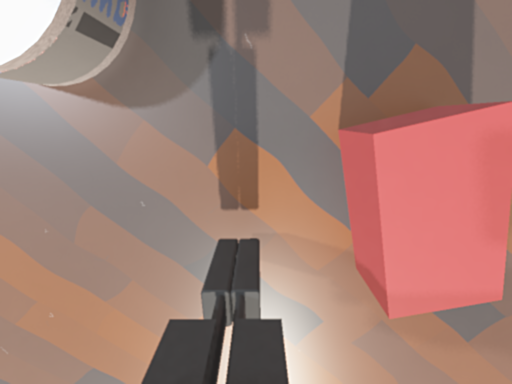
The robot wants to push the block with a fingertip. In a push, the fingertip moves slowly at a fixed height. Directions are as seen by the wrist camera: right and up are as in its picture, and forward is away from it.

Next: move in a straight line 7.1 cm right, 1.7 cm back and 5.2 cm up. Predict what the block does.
It slides, and turns clockwise by about 35° (seen from above).

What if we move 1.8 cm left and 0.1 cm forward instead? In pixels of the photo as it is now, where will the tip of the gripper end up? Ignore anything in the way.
(202, 251)

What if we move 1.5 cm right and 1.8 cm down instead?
(269, 288)

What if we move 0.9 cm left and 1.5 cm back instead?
(215, 261)

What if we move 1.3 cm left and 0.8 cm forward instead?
(216, 248)
